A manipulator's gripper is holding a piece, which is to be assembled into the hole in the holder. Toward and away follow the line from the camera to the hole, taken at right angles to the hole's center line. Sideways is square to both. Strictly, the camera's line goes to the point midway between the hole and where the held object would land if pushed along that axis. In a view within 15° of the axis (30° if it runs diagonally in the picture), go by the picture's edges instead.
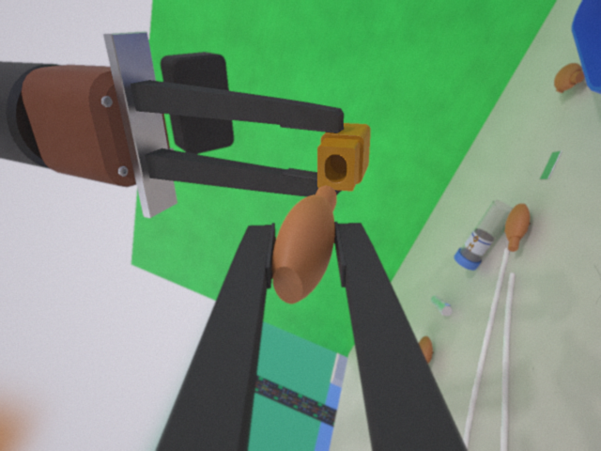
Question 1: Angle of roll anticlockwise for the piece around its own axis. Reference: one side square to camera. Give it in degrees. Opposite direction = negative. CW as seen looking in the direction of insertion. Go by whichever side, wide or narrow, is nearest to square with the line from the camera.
21
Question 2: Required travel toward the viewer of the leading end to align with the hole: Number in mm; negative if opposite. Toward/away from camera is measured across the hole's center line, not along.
4.9
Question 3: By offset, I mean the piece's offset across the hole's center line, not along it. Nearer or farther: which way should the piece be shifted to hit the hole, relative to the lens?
Nearer
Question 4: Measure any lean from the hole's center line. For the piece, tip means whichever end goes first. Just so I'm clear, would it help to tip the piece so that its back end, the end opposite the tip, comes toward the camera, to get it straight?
Yes
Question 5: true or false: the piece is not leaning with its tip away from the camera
true
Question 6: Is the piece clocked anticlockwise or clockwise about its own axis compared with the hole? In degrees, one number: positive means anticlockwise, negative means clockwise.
-1
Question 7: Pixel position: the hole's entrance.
[335, 169]
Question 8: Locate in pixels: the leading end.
[327, 197]
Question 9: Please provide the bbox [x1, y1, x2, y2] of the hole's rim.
[324, 154, 346, 182]
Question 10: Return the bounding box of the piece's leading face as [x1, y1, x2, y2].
[317, 185, 336, 207]
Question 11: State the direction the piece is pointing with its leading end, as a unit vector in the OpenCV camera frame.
[0.28, -0.58, 0.76]
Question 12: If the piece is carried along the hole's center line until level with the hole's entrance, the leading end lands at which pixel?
[335, 182]
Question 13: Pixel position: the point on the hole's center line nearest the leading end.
[327, 182]
